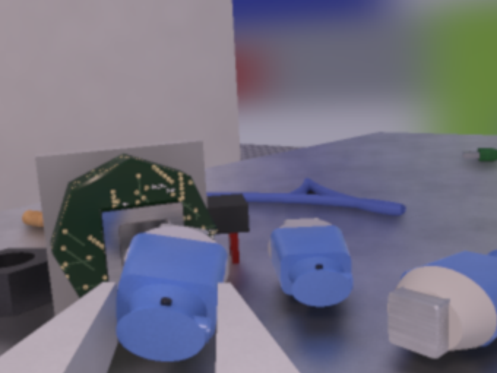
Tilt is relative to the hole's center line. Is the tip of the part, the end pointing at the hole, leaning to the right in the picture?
Yes

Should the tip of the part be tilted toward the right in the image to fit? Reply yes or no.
no

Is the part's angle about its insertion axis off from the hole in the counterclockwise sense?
No.

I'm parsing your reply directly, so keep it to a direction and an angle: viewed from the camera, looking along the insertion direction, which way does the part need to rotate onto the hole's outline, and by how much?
counterclockwise 12°

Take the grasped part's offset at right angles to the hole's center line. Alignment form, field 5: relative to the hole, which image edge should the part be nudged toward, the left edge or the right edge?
Left edge

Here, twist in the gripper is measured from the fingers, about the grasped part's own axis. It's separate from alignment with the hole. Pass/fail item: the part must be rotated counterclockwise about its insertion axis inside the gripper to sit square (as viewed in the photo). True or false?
True

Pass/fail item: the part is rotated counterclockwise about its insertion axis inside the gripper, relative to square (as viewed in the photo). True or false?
False

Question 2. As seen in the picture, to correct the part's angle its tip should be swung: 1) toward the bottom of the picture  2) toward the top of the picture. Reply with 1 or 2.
1

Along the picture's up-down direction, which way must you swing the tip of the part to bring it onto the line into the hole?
Downward

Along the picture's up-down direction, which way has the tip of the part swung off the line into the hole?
Upward
